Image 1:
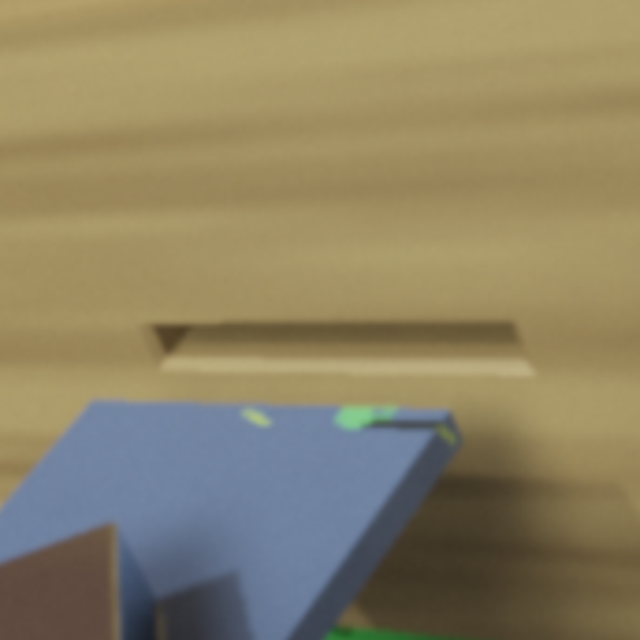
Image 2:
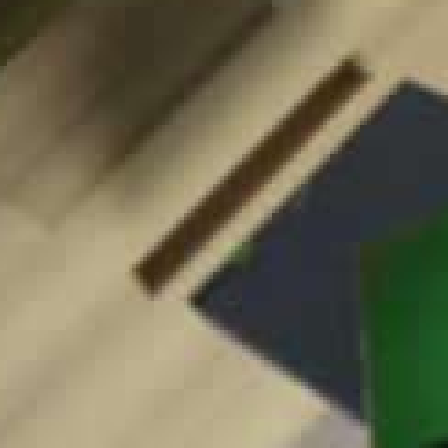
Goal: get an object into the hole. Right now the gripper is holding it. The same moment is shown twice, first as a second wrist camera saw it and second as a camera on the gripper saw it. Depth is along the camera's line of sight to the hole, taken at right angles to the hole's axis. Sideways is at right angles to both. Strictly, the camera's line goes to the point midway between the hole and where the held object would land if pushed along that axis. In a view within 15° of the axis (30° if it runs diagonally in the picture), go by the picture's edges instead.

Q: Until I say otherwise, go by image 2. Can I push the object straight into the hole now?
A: Yes. It's lined up and straight, so push it straight in.
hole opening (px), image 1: (323, 347)
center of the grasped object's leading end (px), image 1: (267, 417)
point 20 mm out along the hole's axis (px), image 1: (139, 585)
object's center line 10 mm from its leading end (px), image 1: (174, 537)
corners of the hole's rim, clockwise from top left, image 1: (147, 330), (508, 329), (522, 366), (162, 363)
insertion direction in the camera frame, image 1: [0.54, -0.65, 0.53]
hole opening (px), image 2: (254, 170)
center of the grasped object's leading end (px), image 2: (302, 194)
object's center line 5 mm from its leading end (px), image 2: (341, 215)
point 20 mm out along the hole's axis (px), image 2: (415, 257)
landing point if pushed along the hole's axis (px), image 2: (255, 169)
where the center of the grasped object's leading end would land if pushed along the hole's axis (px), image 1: (321, 347)
